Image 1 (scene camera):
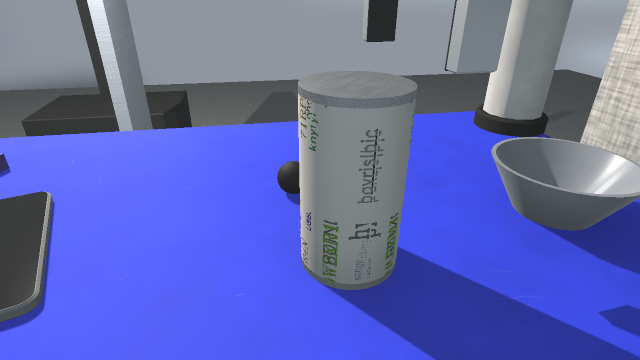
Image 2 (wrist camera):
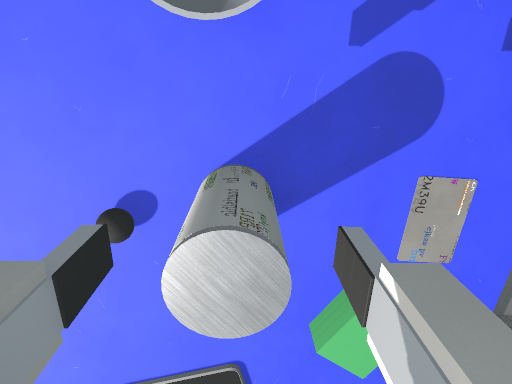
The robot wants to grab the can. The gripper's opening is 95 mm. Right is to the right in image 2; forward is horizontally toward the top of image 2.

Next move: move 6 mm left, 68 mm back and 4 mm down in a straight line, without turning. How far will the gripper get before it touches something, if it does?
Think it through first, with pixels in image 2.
Path of the gripper's tip: (224, 245) to (219, 357)
Height above the table: 137 mm to 132 mm
Nothing is in the way.
Answer: All the way
